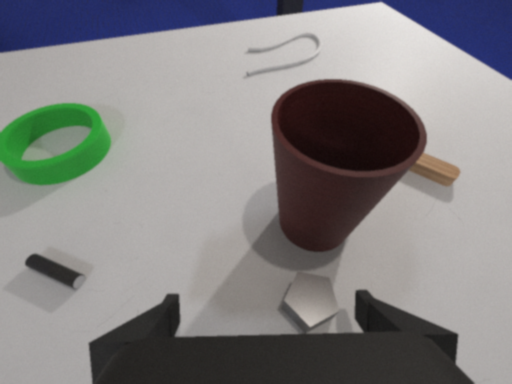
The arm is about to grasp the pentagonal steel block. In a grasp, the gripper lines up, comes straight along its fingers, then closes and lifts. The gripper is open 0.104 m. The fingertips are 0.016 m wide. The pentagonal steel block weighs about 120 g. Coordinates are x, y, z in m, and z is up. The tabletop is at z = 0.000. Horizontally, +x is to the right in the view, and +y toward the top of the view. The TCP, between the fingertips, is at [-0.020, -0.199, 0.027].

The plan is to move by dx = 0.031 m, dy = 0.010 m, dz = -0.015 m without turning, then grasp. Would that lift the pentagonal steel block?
Yes

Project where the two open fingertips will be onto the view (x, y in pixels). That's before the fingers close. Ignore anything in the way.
[234, 298] and [391, 294]

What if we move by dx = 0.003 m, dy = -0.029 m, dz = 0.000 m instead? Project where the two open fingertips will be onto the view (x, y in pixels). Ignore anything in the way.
[176, 365] and [371, 360]

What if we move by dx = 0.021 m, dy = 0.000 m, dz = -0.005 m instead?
[216, 310] and [386, 306]

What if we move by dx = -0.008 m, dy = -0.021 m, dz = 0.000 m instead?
[158, 348] and [347, 344]
